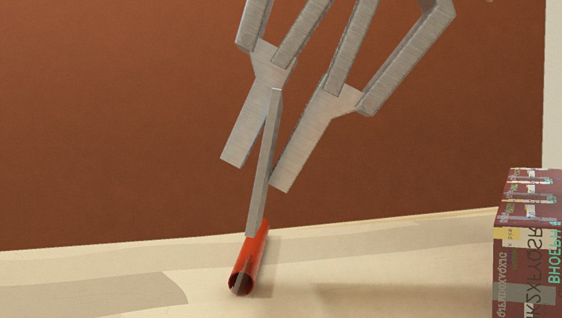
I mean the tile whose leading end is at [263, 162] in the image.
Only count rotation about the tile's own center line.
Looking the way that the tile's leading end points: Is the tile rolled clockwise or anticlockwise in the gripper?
Clockwise
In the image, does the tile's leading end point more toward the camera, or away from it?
Toward
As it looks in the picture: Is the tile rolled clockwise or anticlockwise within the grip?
Anticlockwise
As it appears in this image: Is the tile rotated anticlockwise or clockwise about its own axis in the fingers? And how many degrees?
Anticlockwise, 17 degrees
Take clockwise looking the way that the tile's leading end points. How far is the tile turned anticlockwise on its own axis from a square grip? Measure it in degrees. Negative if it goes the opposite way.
-17
